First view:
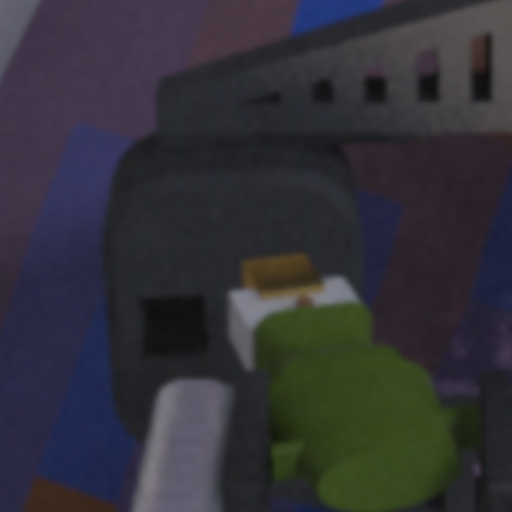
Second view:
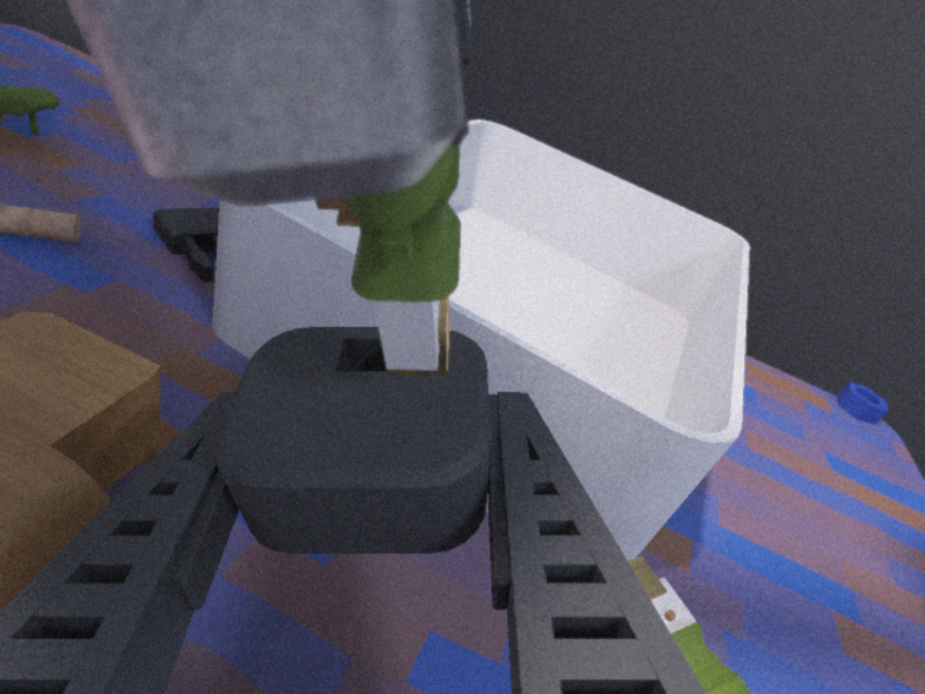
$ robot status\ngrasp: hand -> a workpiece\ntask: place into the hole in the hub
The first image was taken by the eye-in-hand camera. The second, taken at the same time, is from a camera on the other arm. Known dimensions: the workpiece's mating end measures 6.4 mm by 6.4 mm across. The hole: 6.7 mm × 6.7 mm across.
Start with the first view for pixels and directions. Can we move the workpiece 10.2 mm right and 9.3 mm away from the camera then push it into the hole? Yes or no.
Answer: No. That move goes the wrong way. Tilt the workpiece's back end 13 deg left, pivoting on its leading end. Shift the workpiece 10.2 mm left and 9.3 mm away from the camera. Then guide it straight in.
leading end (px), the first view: (273, 285)
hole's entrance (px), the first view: (173, 326)
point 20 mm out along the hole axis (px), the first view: (166, 416)
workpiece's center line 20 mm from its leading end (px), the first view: (326, 371)
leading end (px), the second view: (419, 352)
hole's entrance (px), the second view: (365, 354)
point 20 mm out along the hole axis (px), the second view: (343, 222)
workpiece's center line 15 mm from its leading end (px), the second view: (408, 253)
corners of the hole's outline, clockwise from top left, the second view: (344, 338), (392, 338), (387, 371), (336, 371)
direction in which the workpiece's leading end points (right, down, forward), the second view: [0.00, 0.58, 0.81]
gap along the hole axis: 10.1 mm
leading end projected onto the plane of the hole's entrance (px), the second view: (424, 413)
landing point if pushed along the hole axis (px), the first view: (272, 245)

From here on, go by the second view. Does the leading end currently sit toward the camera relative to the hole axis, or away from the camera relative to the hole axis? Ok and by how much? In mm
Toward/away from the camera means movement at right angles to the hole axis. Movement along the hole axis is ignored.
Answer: toward, 12.2 mm

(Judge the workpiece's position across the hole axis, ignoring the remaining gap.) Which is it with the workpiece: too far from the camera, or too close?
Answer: Too close to the camera, 12.2 mm.
